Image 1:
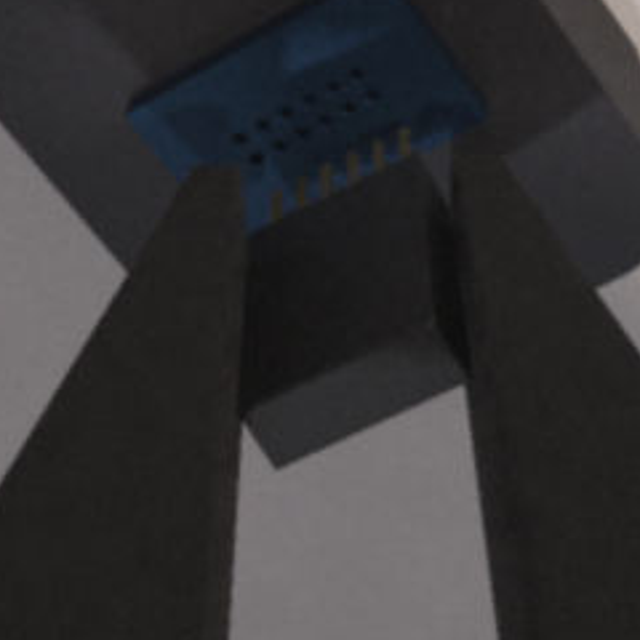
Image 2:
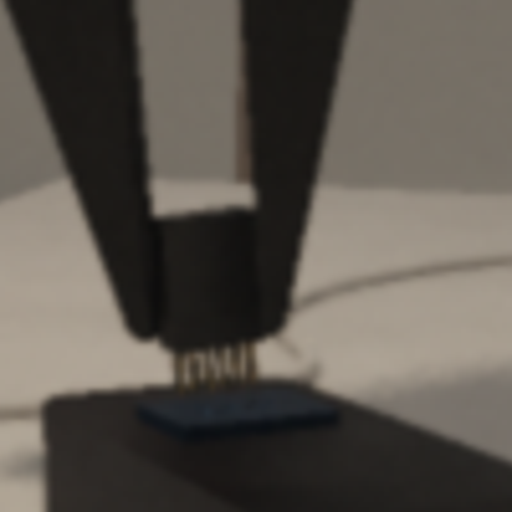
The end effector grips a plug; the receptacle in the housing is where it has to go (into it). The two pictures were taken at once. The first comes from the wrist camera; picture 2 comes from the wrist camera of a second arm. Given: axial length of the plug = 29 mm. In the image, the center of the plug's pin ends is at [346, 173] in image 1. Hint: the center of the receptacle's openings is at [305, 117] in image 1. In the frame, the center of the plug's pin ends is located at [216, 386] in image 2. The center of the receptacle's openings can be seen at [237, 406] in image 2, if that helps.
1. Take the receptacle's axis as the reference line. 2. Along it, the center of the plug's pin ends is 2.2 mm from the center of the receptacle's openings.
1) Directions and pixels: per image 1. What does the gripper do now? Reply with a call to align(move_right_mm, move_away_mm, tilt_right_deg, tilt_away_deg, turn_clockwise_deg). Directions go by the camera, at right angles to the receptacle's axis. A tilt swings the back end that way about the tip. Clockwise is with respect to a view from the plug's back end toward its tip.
align(-4.3, -3.8, -4, 4, -6)

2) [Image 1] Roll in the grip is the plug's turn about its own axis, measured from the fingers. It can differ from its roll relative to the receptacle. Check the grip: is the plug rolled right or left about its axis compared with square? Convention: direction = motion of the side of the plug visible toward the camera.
Left
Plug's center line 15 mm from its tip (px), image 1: [350, 279]
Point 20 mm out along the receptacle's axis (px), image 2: [239, 282]
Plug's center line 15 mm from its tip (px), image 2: [209, 296]
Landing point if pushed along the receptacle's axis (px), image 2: [216, 399]
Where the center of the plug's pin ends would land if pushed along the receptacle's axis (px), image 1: [348, 158]

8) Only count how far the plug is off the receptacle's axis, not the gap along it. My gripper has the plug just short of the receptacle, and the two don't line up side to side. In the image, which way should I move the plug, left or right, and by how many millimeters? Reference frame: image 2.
Right, 3.4 mm
